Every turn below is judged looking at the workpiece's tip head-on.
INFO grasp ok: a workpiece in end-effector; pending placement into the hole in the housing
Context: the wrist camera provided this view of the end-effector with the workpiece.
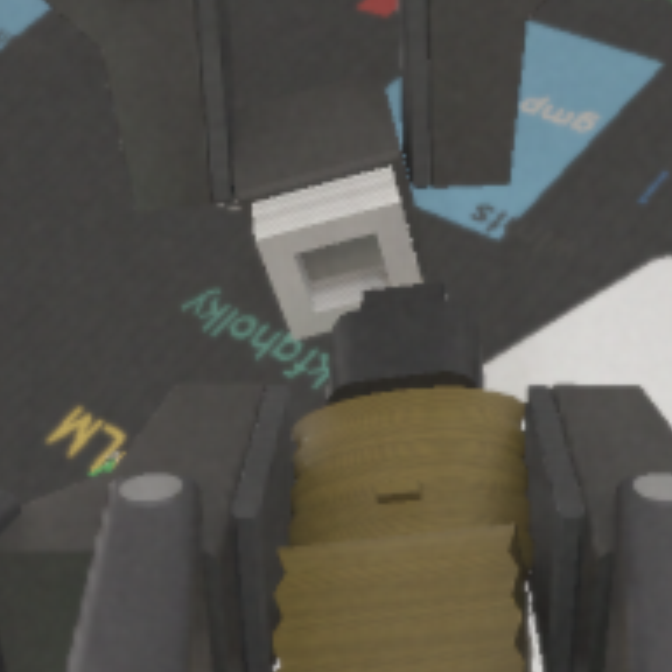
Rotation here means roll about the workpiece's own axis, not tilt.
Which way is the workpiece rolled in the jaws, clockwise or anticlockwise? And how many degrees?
Clockwise, 9.6°

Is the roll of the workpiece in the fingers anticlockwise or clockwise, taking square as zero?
Clockwise
